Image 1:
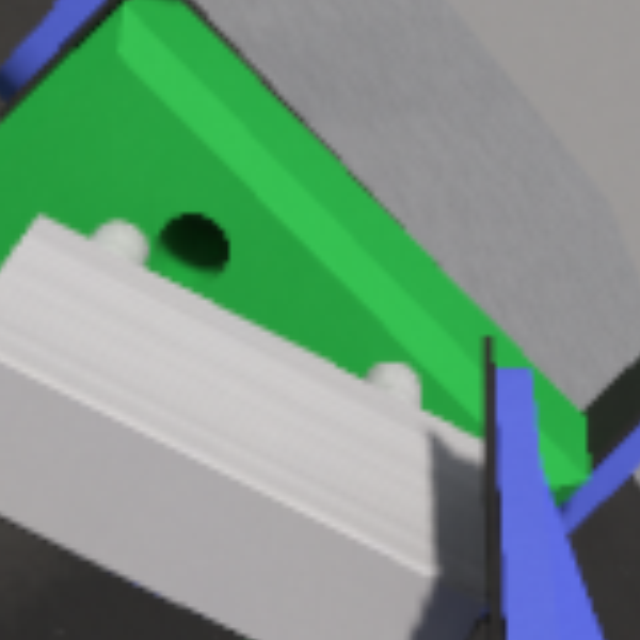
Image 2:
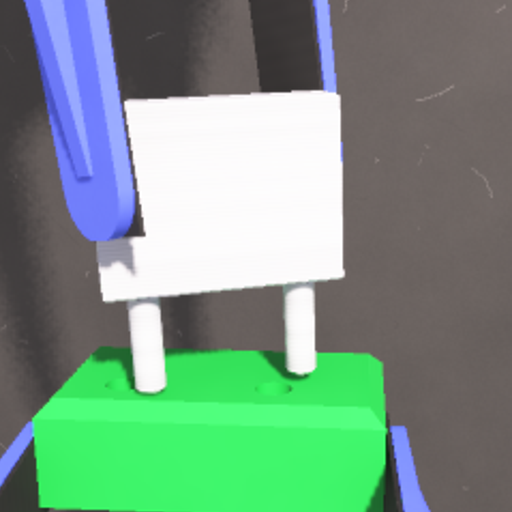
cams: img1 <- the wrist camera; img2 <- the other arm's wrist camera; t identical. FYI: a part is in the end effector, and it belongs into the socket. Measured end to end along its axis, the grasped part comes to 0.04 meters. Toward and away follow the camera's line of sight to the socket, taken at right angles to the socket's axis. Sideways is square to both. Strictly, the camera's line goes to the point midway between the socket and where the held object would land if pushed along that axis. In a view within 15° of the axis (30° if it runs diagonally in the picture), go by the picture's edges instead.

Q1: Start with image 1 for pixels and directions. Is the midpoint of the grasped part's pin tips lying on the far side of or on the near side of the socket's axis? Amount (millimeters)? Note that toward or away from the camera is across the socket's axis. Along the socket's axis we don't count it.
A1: 2 mm to the near side

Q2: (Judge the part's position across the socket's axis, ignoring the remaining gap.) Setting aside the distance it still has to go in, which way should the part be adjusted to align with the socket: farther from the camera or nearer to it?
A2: Farther

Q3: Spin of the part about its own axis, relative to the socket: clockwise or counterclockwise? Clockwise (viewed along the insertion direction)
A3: counterclockwise

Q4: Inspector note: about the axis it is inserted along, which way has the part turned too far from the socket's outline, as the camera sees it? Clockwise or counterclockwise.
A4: counterclockwise

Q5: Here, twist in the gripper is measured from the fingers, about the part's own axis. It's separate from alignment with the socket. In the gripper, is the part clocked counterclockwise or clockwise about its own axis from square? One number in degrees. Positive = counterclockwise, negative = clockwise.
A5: -29

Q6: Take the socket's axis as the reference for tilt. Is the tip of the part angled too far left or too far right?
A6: Too far left
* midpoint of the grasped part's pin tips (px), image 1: (256, 318)
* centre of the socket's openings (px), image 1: (299, 356)
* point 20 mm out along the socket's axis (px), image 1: (263, 451)
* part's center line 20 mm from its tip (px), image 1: (229, 411)
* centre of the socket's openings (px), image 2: (198, 386)
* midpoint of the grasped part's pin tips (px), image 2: (227, 380)
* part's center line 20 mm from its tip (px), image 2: (219, 246)
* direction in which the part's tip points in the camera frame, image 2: [0.04, 0.95, 0.31]
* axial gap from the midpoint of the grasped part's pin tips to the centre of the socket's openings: 1 mm
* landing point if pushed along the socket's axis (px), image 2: (227, 387)
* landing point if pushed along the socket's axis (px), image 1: (258, 314)

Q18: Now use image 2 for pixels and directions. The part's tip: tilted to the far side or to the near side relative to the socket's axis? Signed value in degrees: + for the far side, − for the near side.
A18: 1
